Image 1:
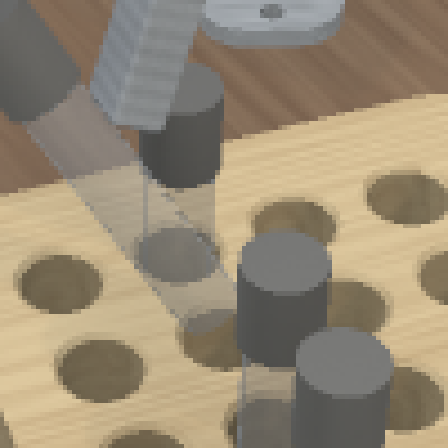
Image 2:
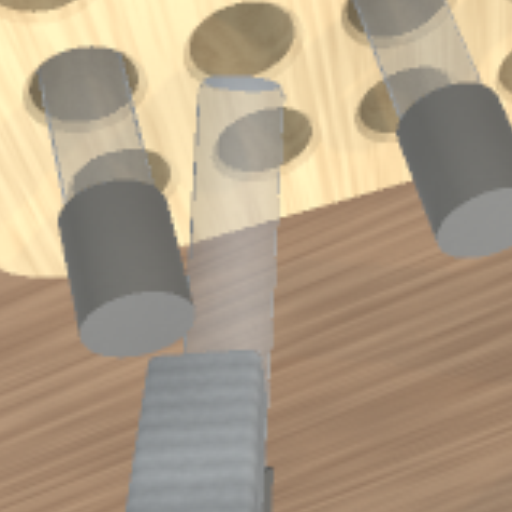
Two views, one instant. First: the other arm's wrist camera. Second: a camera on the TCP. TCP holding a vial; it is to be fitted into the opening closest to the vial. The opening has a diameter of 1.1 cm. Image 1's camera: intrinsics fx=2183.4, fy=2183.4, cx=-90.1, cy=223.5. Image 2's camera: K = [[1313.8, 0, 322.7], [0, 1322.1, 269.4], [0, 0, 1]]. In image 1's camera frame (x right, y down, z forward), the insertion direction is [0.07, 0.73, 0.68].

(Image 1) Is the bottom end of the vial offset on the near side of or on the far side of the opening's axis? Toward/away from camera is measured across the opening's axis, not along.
far side
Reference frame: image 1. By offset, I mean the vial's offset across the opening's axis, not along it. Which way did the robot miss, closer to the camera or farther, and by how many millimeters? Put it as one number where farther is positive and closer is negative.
+0.7 mm
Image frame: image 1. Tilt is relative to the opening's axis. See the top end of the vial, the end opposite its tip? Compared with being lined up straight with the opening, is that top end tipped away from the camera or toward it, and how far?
Away from the camera, 8 degrees.
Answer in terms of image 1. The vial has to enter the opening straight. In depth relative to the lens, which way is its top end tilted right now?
Away from the lens
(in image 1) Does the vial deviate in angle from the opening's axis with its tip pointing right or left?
right
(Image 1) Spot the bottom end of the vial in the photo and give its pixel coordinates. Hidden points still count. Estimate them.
[213, 311]
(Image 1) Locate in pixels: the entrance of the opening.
[224, 335]
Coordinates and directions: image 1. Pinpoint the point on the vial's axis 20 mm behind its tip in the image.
[126, 200]
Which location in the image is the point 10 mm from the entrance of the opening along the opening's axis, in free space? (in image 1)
[226, 279]
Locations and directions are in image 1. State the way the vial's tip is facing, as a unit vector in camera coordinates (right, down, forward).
[0.59, 0.70, 0.40]
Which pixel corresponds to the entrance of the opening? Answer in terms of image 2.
[244, 47]
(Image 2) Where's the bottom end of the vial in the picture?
[241, 83]
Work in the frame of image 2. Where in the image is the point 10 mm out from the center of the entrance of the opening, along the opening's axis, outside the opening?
[267, 121]
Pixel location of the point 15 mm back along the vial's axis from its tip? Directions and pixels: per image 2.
[233, 232]
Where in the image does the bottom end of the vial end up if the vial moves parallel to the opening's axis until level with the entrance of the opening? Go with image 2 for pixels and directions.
[234, 58]
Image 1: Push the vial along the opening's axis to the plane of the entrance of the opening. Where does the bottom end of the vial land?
[212, 330]
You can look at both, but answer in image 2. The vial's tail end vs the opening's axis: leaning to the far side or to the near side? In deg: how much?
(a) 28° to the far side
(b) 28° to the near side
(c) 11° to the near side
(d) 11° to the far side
a
